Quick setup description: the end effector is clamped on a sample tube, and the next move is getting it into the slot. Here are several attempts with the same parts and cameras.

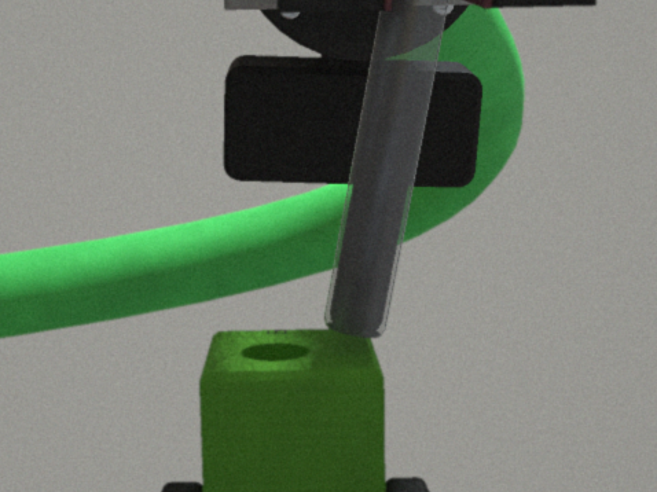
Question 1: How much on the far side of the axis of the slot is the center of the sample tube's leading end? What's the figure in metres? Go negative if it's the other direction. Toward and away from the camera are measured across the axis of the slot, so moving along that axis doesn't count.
+0.0014

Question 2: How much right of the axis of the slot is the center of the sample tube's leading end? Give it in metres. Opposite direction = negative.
+0.0103

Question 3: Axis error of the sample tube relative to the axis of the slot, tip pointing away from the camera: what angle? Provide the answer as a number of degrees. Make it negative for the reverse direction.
0
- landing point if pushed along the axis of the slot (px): (353, 348)

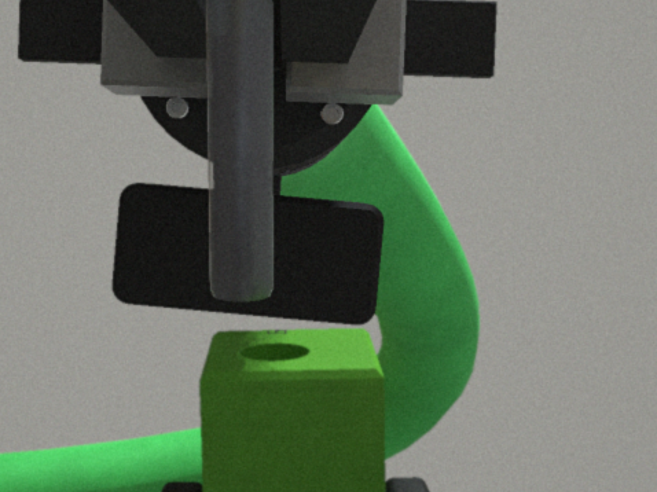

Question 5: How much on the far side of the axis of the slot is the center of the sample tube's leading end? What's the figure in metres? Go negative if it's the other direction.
+0.0008

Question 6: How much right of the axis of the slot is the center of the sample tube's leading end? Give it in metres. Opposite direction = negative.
-0.0041

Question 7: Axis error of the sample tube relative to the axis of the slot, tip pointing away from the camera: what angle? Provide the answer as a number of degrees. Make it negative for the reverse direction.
+2
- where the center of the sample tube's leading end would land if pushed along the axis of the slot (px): (243, 351)

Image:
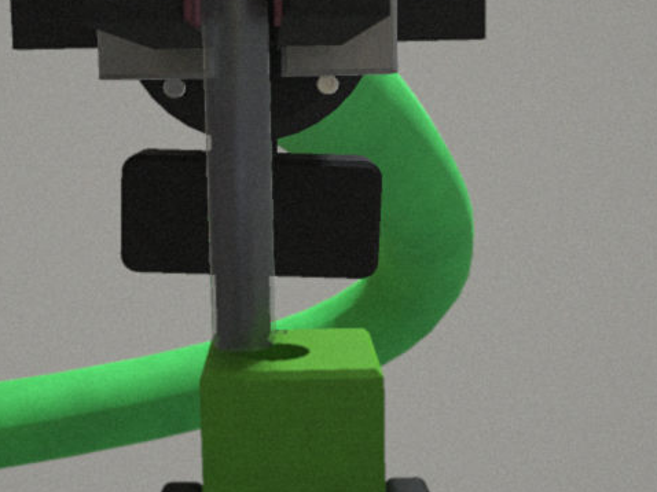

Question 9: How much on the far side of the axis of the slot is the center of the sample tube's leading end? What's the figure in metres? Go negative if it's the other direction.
+0.0001

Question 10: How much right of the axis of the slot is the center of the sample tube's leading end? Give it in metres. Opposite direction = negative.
-0.0040

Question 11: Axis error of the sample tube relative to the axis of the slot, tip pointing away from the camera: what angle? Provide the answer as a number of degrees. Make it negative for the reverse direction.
0
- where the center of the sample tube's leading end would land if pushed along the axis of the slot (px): (244, 352)

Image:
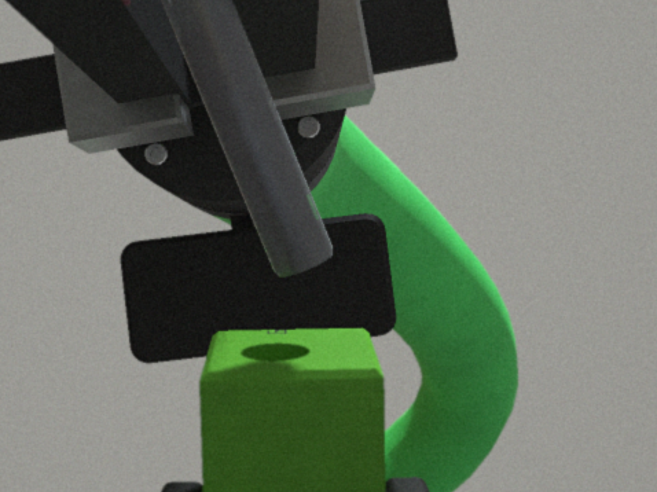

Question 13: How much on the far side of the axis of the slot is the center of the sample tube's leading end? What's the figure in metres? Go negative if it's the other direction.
+0.0010

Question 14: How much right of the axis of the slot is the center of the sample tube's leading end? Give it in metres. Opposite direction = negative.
+0.0042

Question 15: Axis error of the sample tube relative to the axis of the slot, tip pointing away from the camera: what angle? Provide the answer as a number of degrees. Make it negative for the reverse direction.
0
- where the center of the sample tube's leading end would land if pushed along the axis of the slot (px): (307, 349)

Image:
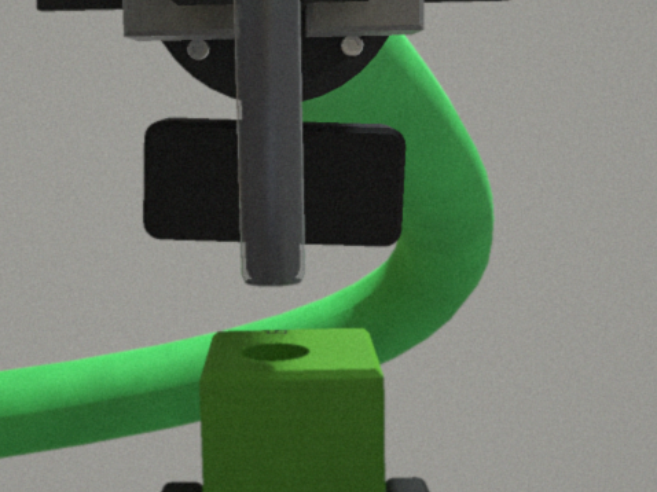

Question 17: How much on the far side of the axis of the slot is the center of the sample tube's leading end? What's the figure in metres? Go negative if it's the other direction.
0.0000

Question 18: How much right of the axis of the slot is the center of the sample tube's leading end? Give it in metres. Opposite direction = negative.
0.0000

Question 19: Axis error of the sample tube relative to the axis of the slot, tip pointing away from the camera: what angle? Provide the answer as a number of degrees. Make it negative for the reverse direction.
0
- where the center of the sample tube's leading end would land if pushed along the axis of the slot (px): (275, 351)
